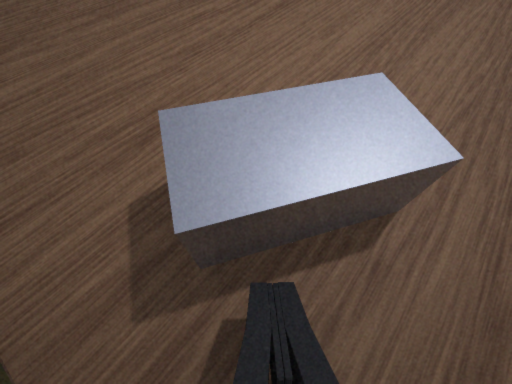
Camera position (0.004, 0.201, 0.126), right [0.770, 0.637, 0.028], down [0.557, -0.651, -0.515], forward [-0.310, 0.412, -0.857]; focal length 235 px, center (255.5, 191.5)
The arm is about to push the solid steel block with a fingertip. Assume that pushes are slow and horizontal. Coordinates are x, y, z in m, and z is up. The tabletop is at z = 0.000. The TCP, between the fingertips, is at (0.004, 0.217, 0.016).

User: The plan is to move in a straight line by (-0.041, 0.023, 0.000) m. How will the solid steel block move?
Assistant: It slides, and turns clockwise by about 20° (seen from above).

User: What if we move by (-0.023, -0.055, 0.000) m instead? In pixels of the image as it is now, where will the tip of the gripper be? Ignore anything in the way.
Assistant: (128, 381)

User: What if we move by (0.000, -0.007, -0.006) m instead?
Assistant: (260, 315)

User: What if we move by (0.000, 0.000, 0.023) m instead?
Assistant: (277, 291)

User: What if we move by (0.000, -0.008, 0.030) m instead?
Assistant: (264, 308)
